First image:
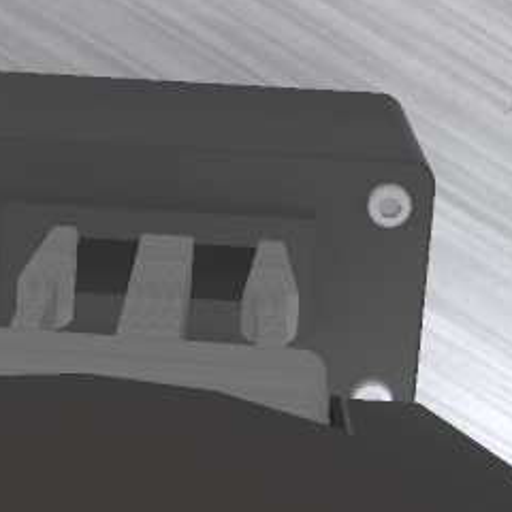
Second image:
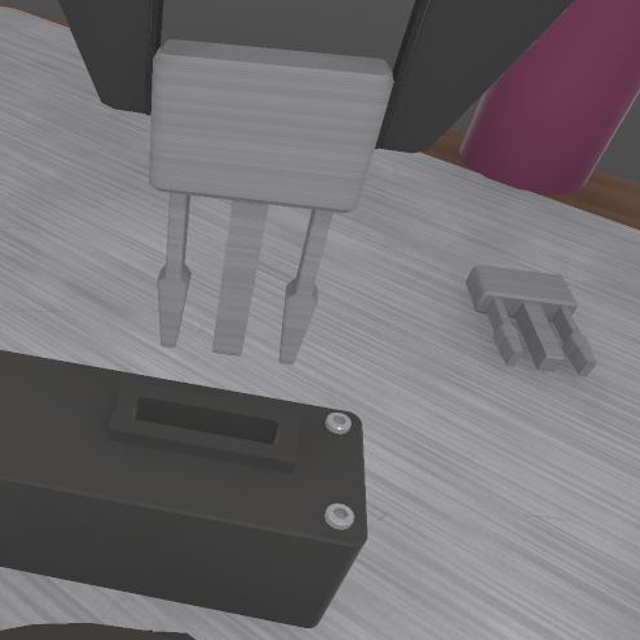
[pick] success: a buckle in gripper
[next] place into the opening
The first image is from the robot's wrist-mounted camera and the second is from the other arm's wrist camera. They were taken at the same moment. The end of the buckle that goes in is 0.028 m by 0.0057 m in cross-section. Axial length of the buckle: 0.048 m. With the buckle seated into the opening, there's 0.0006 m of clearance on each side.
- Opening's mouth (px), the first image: (155, 269)
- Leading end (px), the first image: (167, 258)
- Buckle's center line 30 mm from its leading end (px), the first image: (142, 379)
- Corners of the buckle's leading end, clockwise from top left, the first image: (52, 225), (285, 241), (281, 290), (50, 274)
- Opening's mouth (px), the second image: (206, 420)
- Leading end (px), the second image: (227, 346)
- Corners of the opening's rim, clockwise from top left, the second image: (138, 395), (279, 421), (277, 445), (131, 418)
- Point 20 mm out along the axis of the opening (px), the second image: (222, 338)
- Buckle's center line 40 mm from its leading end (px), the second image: (263, 121)
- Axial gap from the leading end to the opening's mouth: 13.5 mm
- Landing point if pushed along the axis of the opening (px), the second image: (217, 399)
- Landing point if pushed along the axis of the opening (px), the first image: (170, 216)
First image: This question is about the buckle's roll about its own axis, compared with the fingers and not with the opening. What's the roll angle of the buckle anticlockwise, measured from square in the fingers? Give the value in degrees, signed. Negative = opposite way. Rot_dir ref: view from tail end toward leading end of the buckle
0
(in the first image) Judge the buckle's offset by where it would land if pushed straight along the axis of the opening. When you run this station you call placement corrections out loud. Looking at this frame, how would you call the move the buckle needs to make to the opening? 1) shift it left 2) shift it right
1
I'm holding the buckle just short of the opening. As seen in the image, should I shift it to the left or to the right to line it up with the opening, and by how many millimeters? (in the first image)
To the left, 1.1 mm
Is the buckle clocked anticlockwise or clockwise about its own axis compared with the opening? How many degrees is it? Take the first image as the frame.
0°
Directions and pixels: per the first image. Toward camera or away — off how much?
6.7 mm toward the camera.
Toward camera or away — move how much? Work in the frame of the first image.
6.7 mm away from the camera.
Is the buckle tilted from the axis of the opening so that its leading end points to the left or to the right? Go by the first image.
Right
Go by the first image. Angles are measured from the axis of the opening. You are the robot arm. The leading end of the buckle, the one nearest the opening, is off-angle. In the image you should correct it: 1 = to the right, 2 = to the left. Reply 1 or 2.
2
